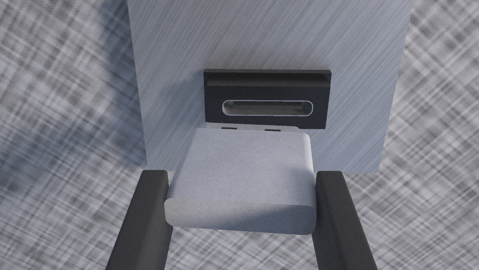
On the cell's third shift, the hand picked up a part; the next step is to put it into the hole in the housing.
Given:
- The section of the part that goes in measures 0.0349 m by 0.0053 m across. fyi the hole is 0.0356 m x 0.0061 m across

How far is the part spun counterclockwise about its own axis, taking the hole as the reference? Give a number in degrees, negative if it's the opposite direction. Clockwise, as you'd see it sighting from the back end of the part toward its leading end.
0
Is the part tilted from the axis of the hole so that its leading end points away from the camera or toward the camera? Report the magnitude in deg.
Away, 1°
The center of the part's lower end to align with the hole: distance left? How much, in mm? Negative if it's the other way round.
-6.8
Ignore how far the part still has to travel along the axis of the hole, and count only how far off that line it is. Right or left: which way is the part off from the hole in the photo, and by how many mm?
Left, 6.8 mm
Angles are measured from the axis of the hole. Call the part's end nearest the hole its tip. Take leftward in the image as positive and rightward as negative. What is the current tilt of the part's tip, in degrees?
-5°
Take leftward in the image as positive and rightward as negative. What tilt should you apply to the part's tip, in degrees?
5°
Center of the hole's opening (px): (267, 108)
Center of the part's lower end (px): (251, 130)
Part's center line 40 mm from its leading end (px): (241, 198)
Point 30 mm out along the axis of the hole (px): (272, 146)
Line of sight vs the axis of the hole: 26°
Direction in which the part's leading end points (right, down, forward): [0.09, -0.48, 0.87]
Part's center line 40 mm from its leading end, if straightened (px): (253, 199)
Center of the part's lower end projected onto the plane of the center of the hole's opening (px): (250, 108)
